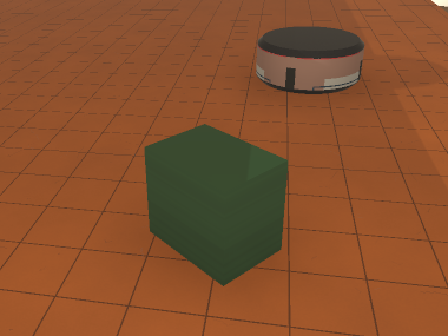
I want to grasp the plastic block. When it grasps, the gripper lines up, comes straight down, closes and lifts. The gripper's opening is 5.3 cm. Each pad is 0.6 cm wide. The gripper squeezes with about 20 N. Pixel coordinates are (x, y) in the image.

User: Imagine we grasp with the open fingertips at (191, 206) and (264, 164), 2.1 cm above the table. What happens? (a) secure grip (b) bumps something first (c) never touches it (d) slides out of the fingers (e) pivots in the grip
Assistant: b
